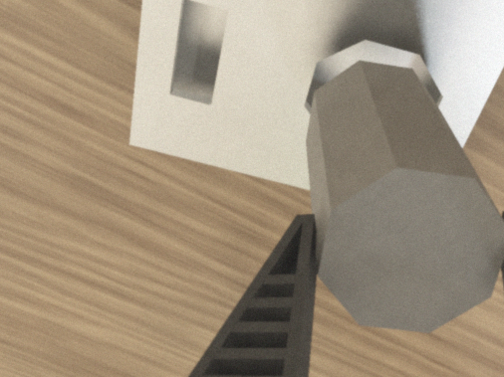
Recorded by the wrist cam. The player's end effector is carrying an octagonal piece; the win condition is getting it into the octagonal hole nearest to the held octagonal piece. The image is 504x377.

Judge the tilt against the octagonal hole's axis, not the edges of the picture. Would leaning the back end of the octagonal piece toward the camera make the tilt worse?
Yes
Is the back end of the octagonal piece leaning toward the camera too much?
Yes
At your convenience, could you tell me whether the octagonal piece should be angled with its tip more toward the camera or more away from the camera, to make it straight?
Toward
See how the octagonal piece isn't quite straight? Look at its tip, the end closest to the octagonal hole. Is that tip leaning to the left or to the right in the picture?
Left
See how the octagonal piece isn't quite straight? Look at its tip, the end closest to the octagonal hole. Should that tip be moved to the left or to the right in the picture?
Right
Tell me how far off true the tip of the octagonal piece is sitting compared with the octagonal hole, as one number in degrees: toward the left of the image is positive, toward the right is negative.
8°
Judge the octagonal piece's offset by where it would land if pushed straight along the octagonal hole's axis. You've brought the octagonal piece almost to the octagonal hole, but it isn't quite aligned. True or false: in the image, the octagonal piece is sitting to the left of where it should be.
False
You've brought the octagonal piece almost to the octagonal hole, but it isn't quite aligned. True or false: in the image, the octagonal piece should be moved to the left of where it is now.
True
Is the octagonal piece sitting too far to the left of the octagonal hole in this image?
No
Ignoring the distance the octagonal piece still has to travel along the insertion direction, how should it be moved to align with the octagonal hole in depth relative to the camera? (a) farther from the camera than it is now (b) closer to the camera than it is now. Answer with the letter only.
a
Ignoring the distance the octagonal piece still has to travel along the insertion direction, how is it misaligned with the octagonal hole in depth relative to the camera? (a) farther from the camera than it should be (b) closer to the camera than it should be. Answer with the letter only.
b
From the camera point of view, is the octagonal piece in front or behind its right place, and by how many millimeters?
In front, 3 mm
